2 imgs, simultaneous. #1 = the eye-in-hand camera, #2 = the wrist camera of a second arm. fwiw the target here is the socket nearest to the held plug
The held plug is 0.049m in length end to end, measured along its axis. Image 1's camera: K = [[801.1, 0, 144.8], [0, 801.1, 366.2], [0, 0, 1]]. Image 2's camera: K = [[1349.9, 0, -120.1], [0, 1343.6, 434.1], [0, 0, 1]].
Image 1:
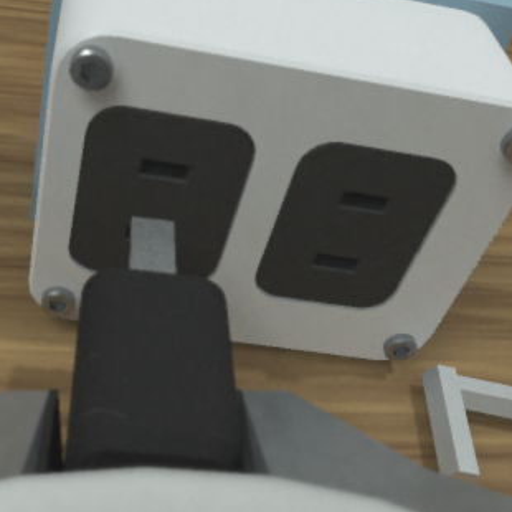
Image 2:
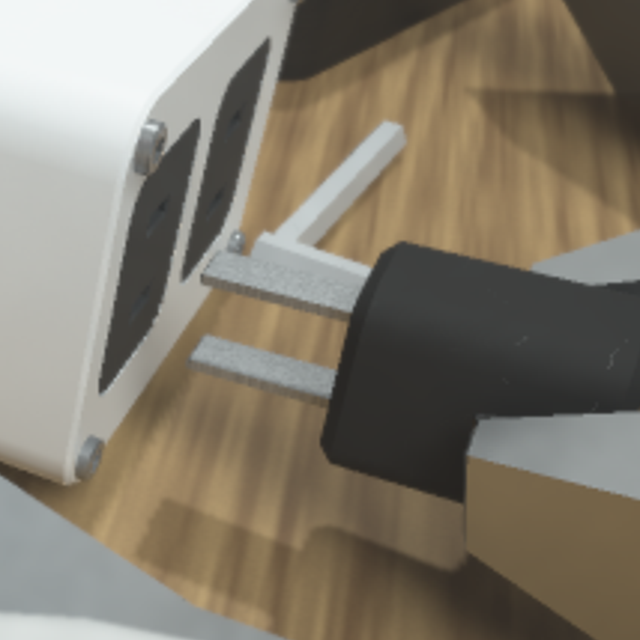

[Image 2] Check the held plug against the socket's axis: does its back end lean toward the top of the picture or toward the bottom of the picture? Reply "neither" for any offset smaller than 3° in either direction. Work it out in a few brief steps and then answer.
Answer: Tip at (200,309)
30 mm back along its center line: (448,376)
If it were straight, that would be at (445,385)
The difference has a component of 10.4 px toward the top of the picture
At about 8.62 px/mm, that's 10.4 / 8.62 = 1.2 mm
Its back end leans asin(1.2 / 30) = 2° that way, so its tip points toward the bottom of the picture
Answer: neither
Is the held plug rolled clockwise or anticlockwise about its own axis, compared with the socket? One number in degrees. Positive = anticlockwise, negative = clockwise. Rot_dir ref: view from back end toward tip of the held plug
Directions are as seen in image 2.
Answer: 3
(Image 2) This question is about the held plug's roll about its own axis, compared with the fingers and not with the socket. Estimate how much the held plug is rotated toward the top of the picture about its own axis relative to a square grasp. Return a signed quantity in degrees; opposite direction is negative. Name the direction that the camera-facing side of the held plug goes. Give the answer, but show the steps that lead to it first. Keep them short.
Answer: Across its tip, its midline runs from (193,355) to (208,261)
Square in the fingers, that would run from (196,351) to (205,265)
So it's rolled about 8° toward the top of the picture
Answer: 8
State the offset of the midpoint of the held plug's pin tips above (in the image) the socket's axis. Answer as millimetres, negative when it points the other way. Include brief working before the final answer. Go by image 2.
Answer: Tip at (200,309), socket at (149,259)
Gap along the axis ≈ 7.9 mm
Pushed straight in, it lands at (141,290)
Its miss has a component of 32.3 px toward the bottom of the picture
Scale that way ≈ 7.97 px/mm
Offset = 32.3 / 7.97 = 4.1 mm
Answer: -4.1
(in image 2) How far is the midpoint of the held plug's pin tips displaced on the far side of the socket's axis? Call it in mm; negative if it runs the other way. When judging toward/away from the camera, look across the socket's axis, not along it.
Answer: 1.3
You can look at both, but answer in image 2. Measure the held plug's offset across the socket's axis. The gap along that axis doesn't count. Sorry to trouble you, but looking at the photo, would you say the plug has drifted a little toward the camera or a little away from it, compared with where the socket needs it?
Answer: away
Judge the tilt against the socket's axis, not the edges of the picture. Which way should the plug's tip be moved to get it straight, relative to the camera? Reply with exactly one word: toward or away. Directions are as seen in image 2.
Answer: toward
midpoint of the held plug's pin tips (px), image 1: (146,255)
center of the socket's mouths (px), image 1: (157,204)
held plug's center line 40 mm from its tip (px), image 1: (145,453)
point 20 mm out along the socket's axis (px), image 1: (158,289)
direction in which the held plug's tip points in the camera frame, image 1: [0.00, -0.69, 0.72]
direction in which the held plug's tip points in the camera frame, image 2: [-0.87, -0.30, 0.39]
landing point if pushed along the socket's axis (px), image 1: (146,224)
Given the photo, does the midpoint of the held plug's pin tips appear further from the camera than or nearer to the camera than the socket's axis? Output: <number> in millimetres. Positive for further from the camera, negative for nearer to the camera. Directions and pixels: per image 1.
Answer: 3.9
